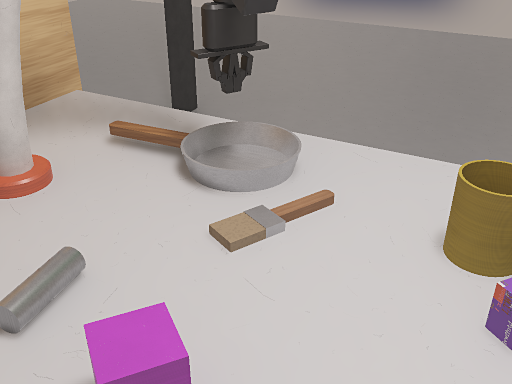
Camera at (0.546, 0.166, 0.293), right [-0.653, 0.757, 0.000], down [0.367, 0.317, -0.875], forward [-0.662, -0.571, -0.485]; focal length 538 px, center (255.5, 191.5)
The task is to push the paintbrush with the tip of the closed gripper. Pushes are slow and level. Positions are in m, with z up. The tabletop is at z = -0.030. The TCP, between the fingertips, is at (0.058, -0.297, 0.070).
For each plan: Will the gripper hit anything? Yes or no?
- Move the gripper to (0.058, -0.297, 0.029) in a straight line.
No
